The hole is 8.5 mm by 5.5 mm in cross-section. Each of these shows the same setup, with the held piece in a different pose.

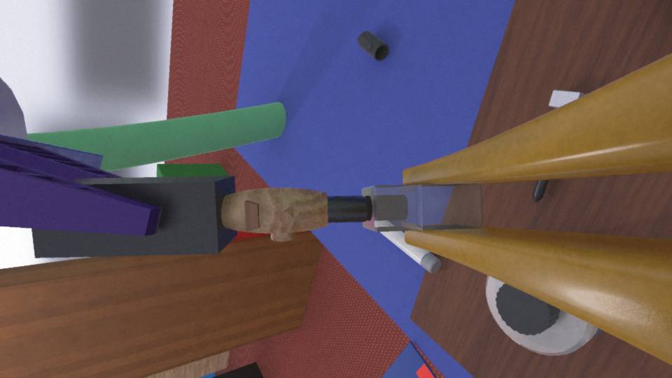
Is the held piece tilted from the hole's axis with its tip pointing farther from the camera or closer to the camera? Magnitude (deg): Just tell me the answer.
6° closer
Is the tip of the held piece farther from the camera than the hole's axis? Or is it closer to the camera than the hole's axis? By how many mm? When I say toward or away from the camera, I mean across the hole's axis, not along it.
4.2 mm closer
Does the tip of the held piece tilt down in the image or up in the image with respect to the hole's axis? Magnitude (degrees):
0°
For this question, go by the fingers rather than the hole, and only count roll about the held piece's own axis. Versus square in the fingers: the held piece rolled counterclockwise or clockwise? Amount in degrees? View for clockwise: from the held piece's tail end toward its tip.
9° clockwise
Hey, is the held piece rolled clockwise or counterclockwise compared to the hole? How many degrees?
9° clockwise
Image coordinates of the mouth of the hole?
(367, 208)

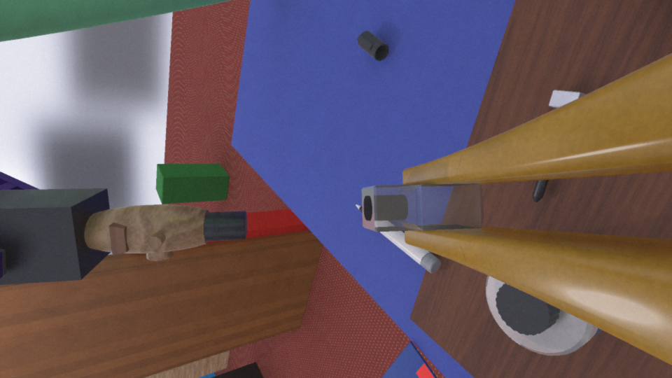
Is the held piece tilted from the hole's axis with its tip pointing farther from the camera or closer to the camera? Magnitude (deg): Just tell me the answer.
3° farther
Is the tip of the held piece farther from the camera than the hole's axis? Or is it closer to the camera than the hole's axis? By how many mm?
0.1 mm closer
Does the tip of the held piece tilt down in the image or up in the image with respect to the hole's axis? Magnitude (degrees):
0°
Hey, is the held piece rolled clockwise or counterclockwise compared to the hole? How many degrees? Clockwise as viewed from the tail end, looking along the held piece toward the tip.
15° clockwise
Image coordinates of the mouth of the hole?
(367, 208)

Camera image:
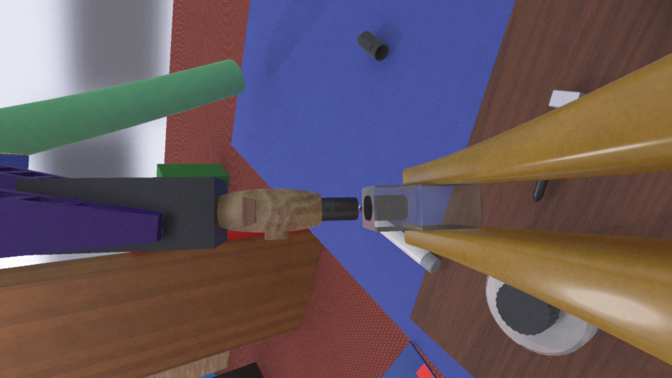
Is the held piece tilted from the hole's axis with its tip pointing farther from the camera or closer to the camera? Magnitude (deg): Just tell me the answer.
0°
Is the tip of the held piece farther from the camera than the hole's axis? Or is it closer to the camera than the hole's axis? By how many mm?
0.0 mm
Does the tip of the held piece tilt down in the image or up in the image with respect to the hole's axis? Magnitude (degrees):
0°
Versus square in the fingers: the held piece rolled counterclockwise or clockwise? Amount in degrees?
6° counterclockwise
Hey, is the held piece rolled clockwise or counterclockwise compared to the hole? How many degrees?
0°
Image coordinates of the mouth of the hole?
(367, 208)

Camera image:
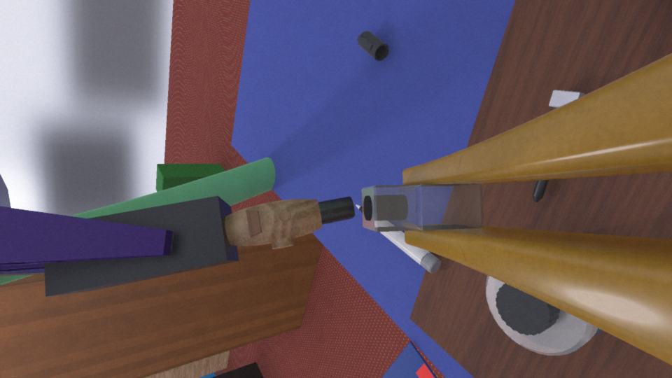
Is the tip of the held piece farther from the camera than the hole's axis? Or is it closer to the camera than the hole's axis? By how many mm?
5.8 mm farther
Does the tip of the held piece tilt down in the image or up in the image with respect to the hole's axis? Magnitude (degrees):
9° up
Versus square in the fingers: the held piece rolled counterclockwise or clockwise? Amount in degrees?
0°
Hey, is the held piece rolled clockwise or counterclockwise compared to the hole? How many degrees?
10° counterclockwise
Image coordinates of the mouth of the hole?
(367, 208)

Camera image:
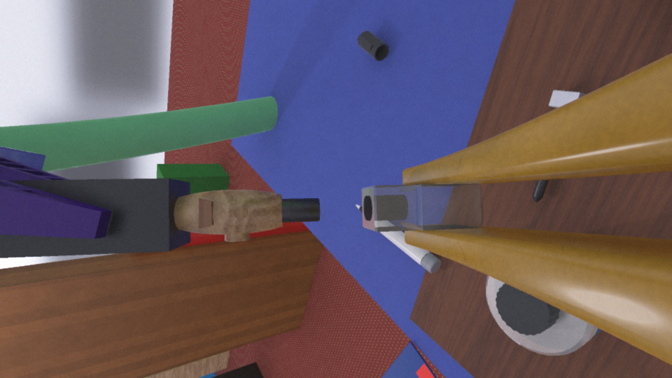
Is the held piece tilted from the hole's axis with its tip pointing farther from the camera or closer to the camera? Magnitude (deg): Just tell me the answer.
0°
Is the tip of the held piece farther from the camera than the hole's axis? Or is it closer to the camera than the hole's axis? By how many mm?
0.0 mm
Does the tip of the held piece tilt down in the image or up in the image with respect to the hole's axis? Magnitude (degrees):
0°
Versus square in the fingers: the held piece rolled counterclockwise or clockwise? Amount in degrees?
0°
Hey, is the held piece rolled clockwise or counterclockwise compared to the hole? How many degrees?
0°
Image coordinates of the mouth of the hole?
(367, 208)

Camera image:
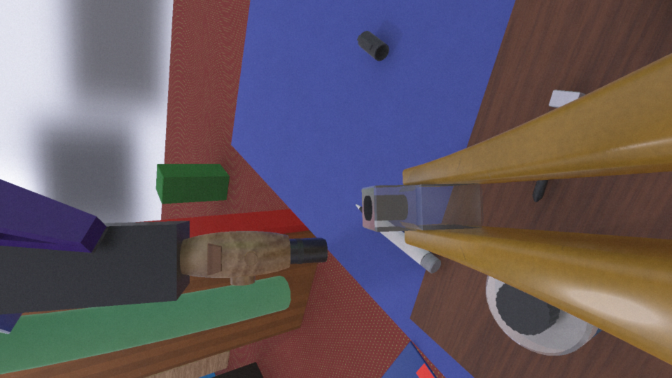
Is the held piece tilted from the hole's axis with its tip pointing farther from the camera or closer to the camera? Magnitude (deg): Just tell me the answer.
6° farther
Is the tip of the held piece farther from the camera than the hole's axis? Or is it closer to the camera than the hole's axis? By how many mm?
1.4 mm farther
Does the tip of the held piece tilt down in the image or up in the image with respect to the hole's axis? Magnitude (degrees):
0°
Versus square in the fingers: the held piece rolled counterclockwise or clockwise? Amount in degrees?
31° clockwise
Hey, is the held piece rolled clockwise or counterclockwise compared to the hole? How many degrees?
0°
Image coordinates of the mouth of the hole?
(367, 208)
